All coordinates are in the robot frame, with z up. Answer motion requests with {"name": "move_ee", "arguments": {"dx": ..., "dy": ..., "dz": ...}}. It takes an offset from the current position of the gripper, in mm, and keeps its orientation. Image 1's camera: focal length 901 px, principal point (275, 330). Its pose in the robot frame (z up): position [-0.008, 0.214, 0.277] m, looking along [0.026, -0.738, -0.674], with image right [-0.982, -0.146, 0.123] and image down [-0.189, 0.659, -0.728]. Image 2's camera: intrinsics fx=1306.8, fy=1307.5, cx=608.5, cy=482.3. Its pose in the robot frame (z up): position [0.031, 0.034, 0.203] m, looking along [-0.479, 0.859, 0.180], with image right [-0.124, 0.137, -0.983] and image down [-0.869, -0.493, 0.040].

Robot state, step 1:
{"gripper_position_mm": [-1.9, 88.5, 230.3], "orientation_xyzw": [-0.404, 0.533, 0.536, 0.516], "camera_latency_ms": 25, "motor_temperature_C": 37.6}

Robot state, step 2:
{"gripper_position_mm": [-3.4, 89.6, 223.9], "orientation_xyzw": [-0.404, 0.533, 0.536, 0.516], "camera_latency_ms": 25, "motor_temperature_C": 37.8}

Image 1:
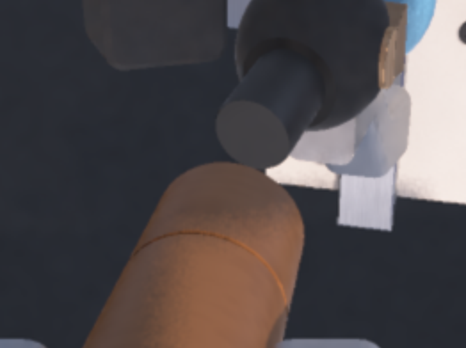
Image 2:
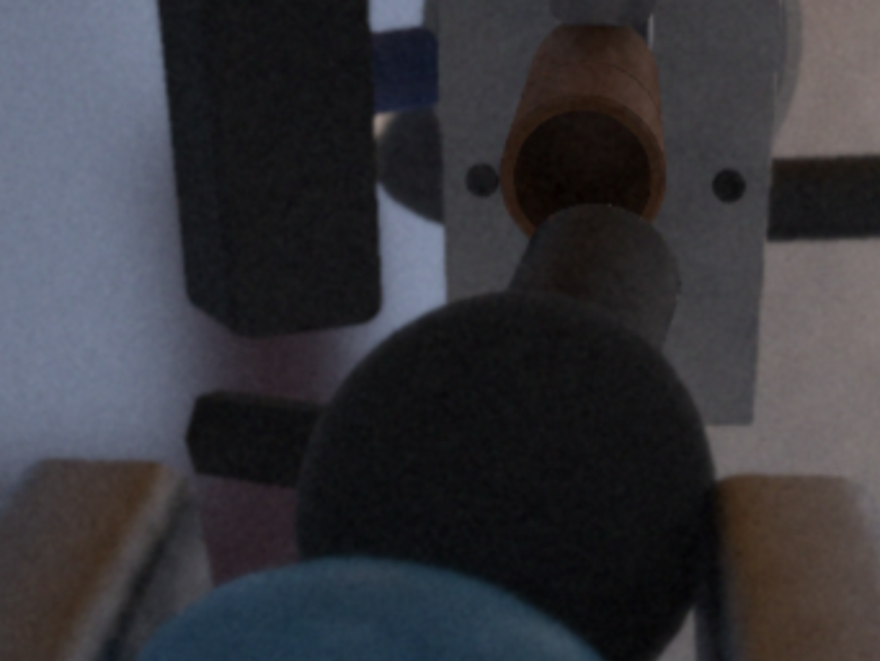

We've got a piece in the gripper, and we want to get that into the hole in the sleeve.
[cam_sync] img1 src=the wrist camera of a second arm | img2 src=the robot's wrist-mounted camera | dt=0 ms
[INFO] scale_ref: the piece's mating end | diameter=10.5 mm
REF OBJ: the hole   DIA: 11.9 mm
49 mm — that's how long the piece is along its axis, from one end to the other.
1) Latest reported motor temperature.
37.8 C
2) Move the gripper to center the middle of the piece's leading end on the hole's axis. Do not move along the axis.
{"name": "move_ee", "arguments": {"dx": -2.0, "dy": -0.3, "dz": 2.6}}
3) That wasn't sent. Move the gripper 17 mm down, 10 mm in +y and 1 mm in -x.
{"name": "move_ee", "arguments": {"dx": -1.0, "dy": 10.0, "dz": -17.0}}
